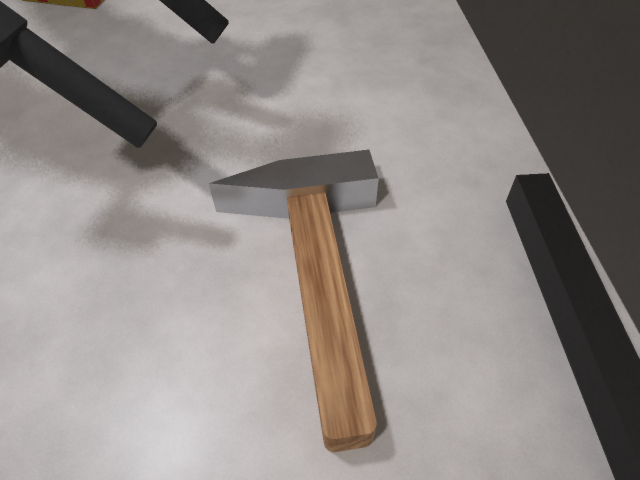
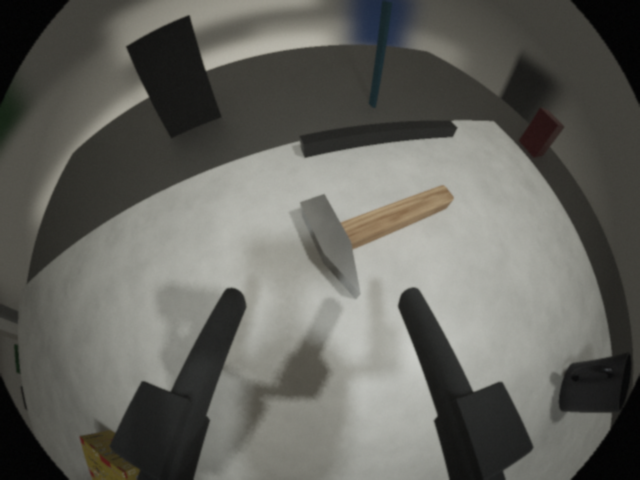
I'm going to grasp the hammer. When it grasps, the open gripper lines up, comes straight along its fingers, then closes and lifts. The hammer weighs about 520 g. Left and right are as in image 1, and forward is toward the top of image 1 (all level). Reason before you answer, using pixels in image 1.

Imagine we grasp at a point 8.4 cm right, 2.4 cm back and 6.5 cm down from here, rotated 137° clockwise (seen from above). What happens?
Open fingertips: (301, 145) and (369, 231)
Their height above the table: 1.3 cm
Way in: clear.
The fingers overlap it by 3.1 cm from their tips.
Width at the pads: 3.5 cm
Once gripped, the pads press on it head-on.
Weight: about 520 g
Center of mass: (310, 194)
The pads can hold that.
Answer: It's held firmly, and lifts cleanly.
